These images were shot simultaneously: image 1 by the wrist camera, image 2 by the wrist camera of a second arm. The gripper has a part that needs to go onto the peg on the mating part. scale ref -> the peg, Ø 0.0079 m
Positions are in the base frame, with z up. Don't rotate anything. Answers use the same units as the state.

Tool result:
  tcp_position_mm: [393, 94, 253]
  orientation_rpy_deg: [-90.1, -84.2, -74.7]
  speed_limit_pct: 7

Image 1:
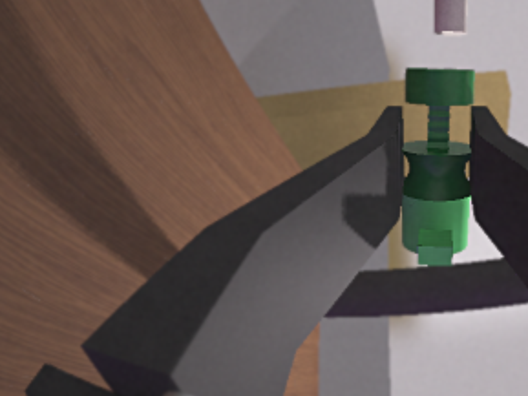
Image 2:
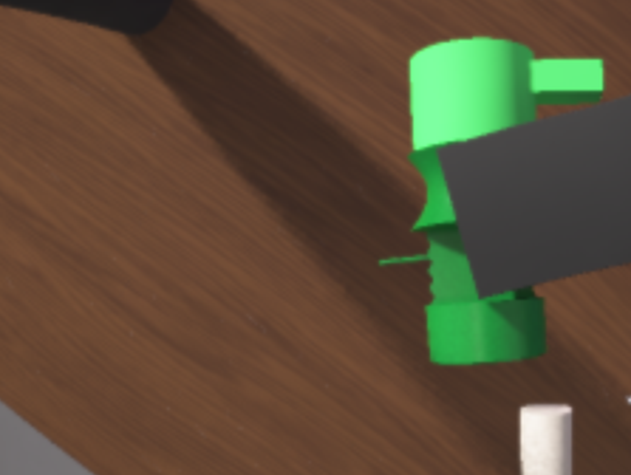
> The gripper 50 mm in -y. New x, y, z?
[393, 44, 253]
